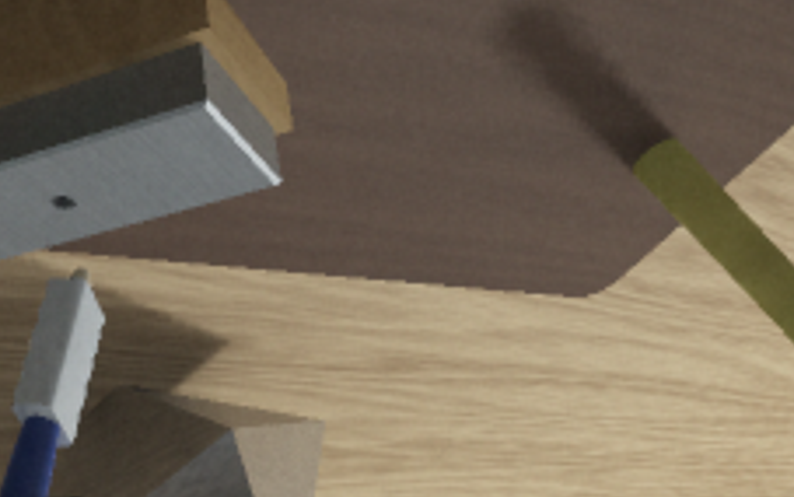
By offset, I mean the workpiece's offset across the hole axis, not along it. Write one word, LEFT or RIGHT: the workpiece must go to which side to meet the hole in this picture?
LEFT
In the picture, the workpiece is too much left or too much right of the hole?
Too much right
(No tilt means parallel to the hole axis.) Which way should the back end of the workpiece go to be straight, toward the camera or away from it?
Away from the camera, by 15°.
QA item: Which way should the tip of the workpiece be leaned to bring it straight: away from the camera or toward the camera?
The tip should be leaned 15° toward the camera.
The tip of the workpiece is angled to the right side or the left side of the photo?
It is angled to the right side.
